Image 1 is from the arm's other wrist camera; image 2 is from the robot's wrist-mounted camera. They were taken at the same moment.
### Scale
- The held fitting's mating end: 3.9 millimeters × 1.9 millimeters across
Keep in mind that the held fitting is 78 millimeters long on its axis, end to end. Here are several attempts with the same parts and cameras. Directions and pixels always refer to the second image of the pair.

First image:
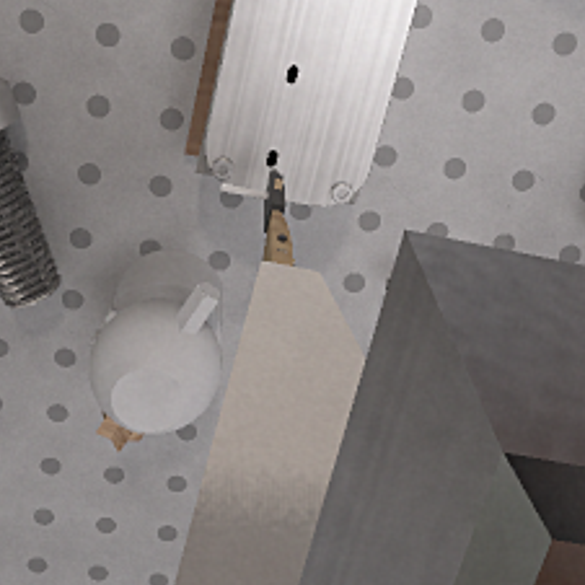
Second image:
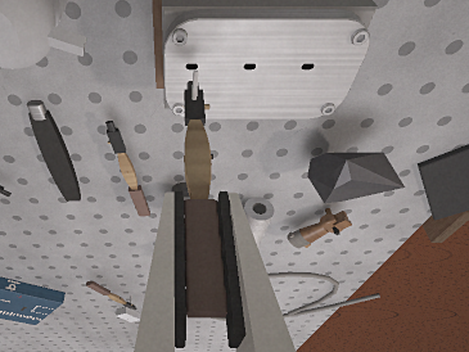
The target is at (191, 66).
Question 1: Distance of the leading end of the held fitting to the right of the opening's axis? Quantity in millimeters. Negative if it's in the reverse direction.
0.0
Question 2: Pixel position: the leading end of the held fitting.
(192, 83)
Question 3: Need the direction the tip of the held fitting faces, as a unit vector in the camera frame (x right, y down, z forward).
[0.00, -0.80, 0.60]

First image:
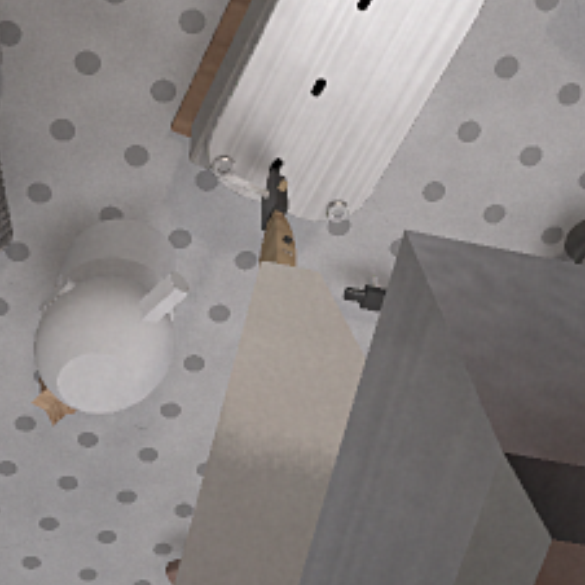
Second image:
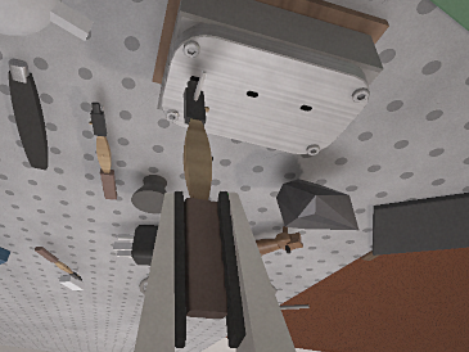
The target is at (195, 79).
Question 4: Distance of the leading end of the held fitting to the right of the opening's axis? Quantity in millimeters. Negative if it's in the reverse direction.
-0.9
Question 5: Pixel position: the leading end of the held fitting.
(192, 83)
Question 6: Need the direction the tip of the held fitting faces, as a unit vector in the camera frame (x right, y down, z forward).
[0.00, -0.80, 0.60]

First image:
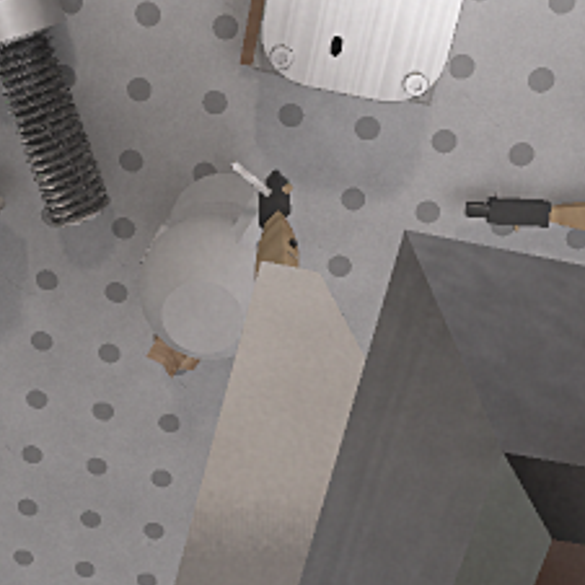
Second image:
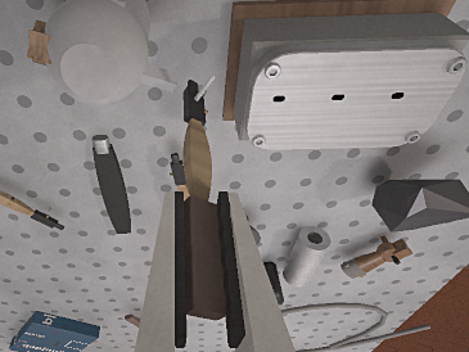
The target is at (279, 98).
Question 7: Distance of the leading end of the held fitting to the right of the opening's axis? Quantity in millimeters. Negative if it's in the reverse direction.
-26.7
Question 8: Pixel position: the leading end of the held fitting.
(192, 83)
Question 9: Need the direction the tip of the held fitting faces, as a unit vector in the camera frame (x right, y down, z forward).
[0.00, -0.80, 0.60]
